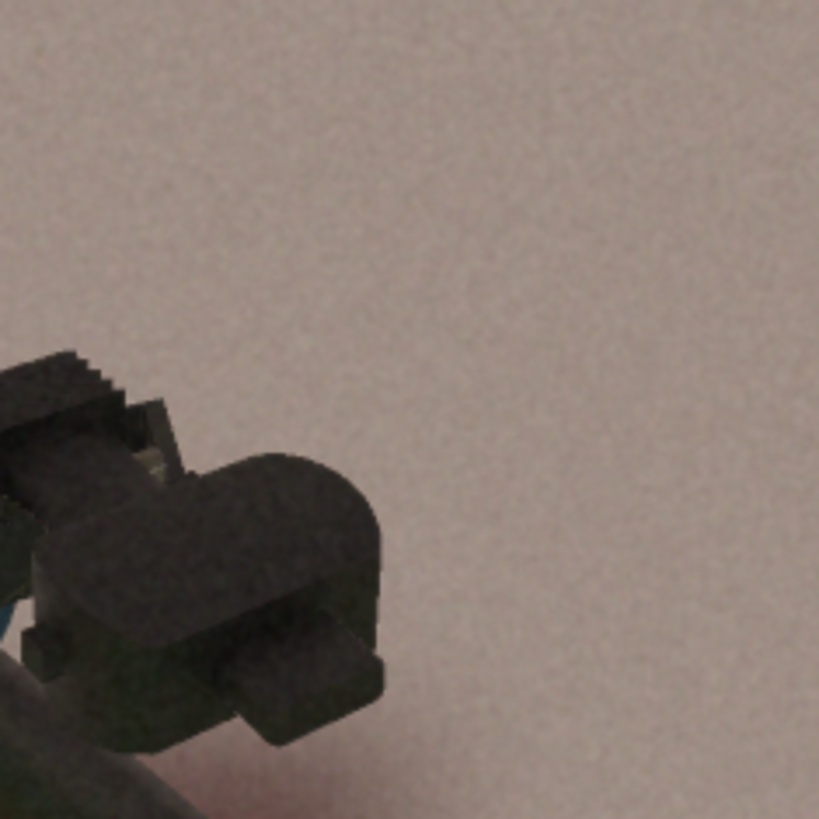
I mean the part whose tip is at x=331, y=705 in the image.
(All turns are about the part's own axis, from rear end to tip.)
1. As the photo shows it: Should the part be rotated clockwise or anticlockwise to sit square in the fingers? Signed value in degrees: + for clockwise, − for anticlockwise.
6
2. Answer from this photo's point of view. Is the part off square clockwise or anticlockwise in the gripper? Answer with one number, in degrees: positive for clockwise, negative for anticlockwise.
-6
